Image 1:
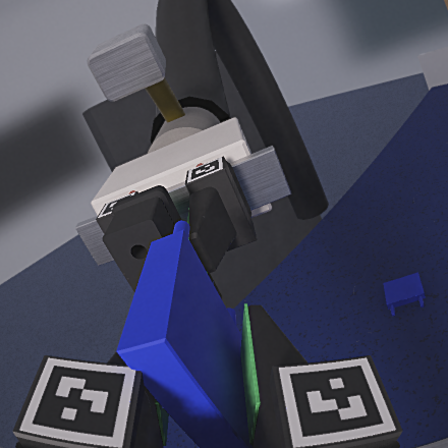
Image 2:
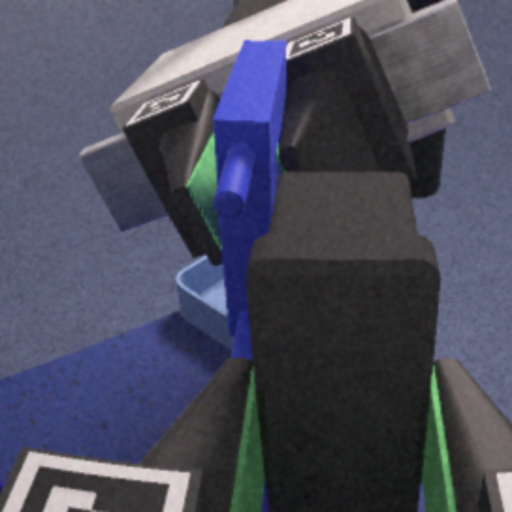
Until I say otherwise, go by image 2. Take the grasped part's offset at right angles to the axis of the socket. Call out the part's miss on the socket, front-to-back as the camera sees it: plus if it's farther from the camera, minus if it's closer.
-1.1 mm
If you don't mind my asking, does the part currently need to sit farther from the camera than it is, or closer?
farther
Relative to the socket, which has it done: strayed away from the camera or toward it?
toward
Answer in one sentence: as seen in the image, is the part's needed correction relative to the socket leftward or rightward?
Its needed correction is rightward.
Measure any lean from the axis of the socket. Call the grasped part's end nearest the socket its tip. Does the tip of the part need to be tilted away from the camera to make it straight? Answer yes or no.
no
